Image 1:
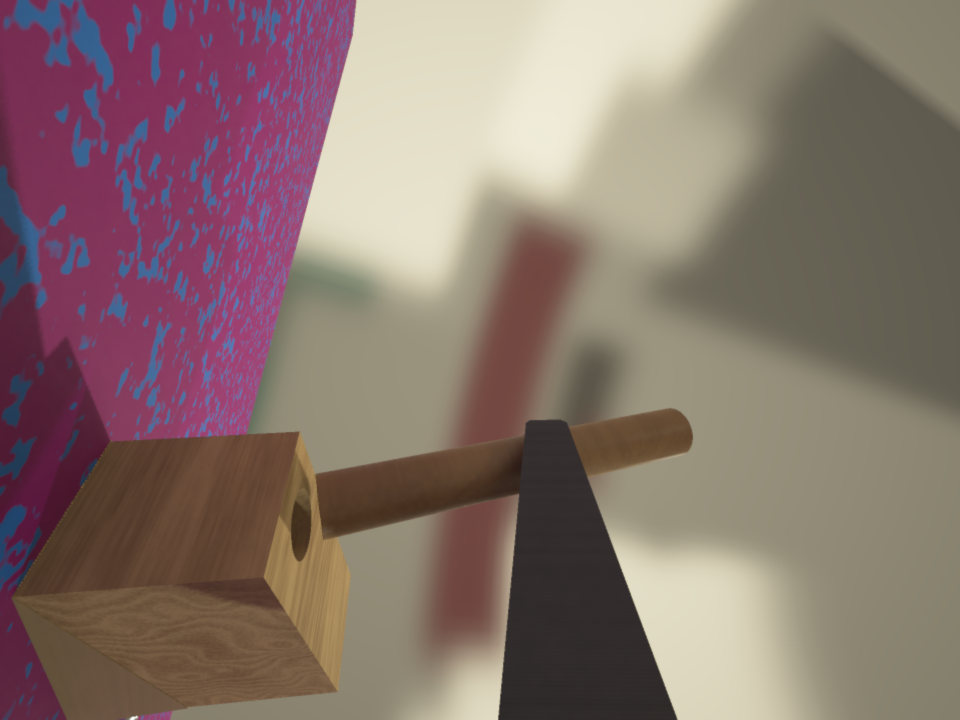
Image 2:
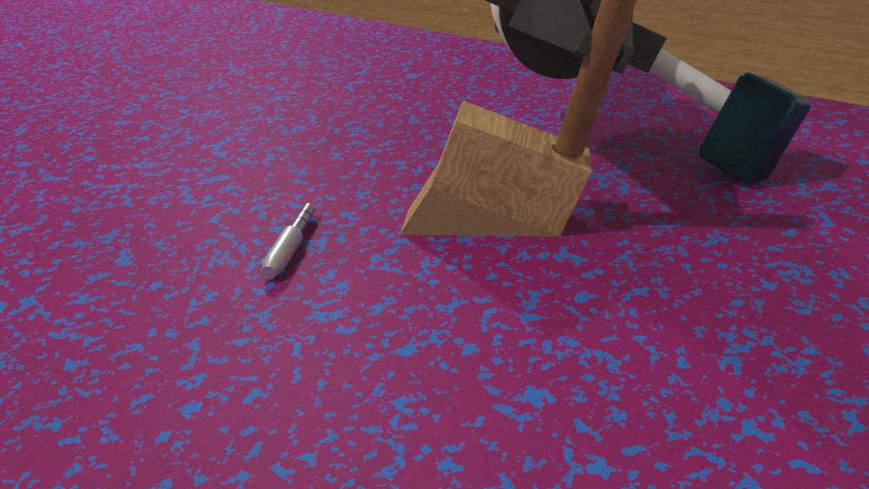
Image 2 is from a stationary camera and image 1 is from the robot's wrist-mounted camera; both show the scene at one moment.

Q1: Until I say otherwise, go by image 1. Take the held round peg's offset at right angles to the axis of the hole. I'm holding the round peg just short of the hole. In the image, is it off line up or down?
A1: up
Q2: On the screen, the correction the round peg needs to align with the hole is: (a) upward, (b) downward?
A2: (b) downward
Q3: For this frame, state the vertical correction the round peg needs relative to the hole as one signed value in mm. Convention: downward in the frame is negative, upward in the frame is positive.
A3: -3.1 mm
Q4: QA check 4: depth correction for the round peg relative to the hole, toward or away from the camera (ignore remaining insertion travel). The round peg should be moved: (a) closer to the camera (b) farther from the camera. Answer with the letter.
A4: a
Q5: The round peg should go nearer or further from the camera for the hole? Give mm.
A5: Nearer, 1.0 mm.
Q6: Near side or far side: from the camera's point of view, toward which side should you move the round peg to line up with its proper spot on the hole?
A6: Near side
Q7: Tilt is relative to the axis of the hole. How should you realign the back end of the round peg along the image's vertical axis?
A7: Tilt it down
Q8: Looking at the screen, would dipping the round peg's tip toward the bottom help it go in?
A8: No
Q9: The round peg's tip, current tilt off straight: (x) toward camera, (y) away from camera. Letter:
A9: x
